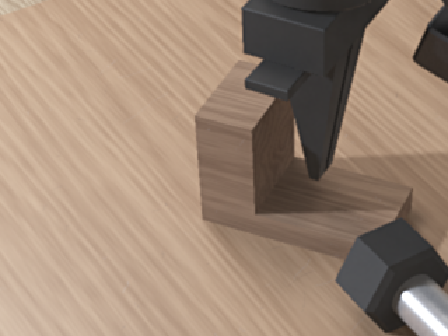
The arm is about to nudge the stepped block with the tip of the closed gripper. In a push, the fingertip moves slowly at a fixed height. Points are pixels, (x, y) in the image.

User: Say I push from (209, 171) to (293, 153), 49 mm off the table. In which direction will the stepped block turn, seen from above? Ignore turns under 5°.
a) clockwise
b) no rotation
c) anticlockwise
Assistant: c
